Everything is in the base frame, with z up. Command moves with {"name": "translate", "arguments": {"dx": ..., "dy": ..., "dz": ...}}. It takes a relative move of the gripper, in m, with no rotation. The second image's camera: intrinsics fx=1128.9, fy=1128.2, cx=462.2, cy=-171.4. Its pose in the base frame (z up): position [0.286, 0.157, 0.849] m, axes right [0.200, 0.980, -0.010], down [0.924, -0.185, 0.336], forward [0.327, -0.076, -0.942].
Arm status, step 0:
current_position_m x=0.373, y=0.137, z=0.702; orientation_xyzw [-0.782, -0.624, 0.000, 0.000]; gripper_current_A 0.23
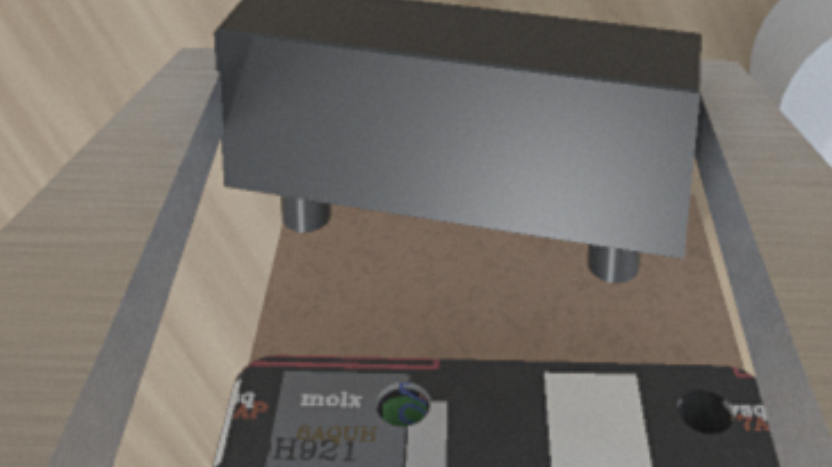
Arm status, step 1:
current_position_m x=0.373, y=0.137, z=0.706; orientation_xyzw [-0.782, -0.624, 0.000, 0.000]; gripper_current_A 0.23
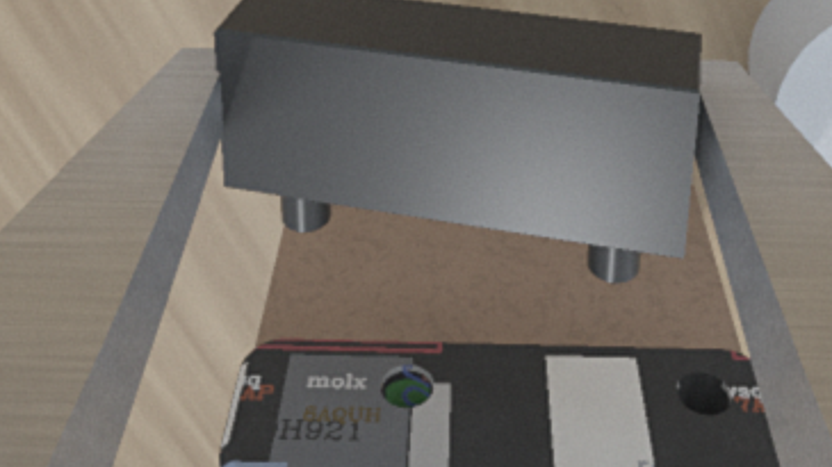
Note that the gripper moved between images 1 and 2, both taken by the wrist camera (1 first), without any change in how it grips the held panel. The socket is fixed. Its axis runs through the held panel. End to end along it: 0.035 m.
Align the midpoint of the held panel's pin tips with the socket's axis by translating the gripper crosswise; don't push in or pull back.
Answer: {"name": "translate", "arguments": {"dx": 0.004, "dy": 0.016, "dz": 0.000}}
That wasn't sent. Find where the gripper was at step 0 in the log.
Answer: x=0.373, y=0.137, z=0.702
